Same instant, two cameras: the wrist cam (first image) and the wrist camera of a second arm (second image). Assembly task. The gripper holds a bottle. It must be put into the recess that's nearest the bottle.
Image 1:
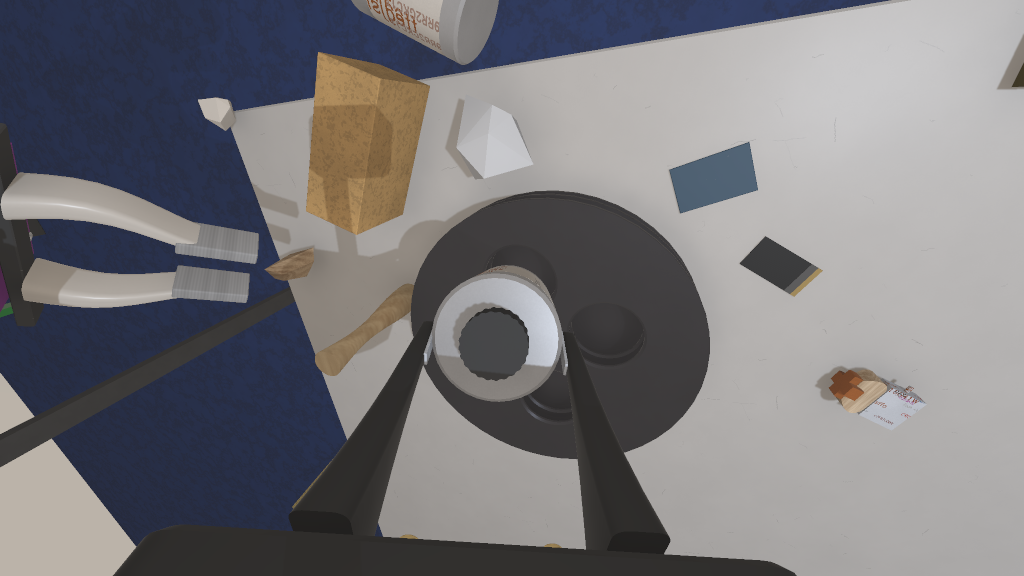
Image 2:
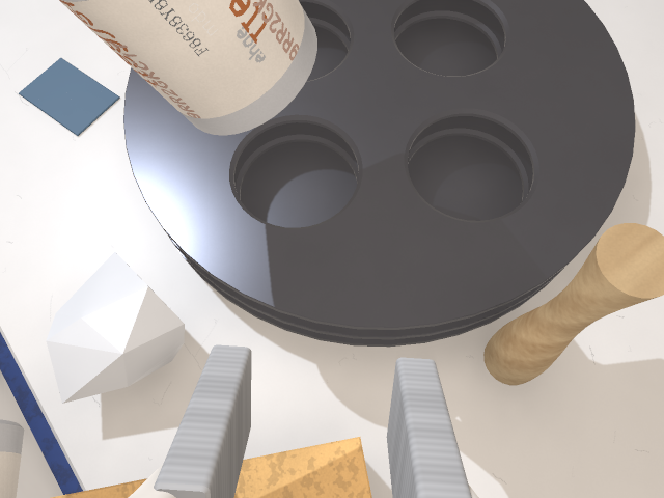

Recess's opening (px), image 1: [518, 282]
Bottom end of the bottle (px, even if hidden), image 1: [507, 309]
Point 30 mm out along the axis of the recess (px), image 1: [509, 296]
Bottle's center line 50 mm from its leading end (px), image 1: [502, 323]
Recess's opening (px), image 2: [295, 169]
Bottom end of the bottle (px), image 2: [249, 71]
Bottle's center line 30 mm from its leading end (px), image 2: [205, 17]
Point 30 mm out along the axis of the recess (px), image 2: [290, 135]
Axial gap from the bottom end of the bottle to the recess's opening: 68.7 mm
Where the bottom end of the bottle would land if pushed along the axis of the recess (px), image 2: [270, 163]
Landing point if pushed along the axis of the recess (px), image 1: [529, 273]

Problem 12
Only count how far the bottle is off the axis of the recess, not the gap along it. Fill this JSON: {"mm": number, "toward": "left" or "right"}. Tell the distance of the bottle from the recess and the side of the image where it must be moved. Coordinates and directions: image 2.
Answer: {"mm": 12.4, "toward": "right"}

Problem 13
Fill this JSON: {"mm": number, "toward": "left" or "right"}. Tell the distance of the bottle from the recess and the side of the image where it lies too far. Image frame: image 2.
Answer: {"mm": 12.4, "toward": "left"}

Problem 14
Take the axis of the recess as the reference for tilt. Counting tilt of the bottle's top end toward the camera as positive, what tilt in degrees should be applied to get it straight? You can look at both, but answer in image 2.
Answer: 5°

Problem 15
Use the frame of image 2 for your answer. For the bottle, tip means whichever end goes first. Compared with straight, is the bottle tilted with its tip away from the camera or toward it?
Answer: It's tilted with its tip toward the camera.

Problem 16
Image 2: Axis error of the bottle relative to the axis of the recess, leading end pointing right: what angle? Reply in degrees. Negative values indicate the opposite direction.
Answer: 22

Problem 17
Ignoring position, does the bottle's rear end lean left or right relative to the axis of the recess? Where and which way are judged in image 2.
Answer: Left

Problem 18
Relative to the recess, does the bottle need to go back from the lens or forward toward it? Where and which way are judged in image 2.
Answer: Forward toward the lens, 6.1 mm.

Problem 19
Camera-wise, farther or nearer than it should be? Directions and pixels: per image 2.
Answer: Farther

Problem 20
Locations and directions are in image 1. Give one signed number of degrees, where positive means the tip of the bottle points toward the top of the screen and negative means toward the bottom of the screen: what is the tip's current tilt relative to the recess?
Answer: -19

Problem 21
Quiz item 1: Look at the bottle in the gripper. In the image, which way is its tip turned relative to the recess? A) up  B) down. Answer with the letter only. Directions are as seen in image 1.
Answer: B
